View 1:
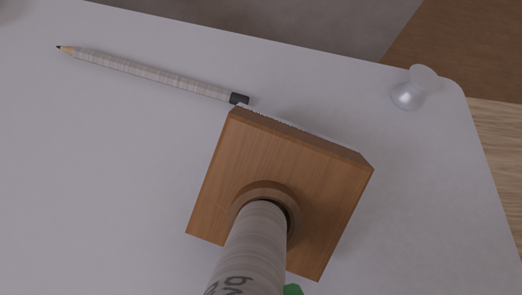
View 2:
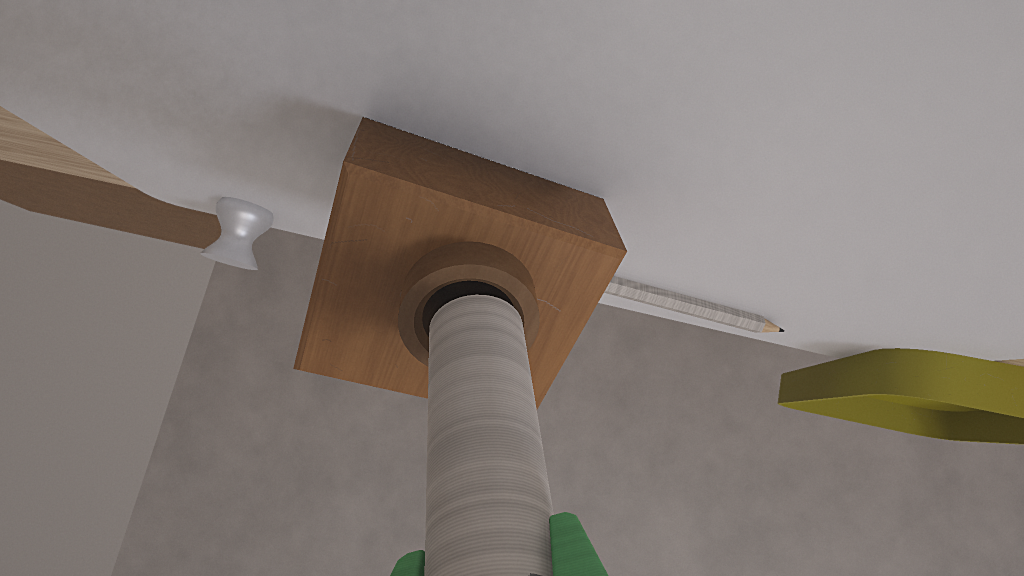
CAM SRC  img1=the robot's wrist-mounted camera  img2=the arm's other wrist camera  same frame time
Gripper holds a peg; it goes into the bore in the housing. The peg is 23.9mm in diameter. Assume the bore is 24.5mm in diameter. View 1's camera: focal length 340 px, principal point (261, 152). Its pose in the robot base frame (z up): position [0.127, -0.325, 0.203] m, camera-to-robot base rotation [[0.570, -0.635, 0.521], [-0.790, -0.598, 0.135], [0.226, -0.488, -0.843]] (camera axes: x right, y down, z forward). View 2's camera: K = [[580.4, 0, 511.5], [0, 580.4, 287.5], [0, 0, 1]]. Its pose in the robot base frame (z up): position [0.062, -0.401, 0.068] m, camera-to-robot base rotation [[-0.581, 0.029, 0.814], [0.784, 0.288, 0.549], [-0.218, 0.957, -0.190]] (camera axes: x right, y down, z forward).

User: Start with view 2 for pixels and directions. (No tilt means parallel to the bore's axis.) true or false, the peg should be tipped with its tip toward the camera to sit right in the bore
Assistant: false
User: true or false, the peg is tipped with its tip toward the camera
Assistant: true
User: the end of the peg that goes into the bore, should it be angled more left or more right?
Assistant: right
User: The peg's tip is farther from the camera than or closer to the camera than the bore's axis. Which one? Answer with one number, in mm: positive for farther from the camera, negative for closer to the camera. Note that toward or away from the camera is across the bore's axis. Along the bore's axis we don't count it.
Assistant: 0.5
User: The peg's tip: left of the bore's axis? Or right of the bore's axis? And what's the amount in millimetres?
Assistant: right, 1.7 mm
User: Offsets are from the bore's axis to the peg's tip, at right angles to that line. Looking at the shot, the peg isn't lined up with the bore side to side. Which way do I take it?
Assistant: Left
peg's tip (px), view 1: (261, 225)
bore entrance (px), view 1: (265, 224)
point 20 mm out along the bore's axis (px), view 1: (262, 245)
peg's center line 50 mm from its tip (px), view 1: (248, 282)
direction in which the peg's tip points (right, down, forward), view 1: [0.08, -0.16, 0.98]
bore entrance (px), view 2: (469, 324)
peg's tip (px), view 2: (476, 330)
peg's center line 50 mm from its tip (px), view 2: (489, 511)
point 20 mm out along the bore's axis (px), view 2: (470, 377)
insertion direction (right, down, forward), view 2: [-0.07, -0.57, 0.82]
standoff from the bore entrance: 2.1 mm
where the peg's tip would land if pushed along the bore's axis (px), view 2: (476, 325)
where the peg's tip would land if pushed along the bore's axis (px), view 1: (261, 223)
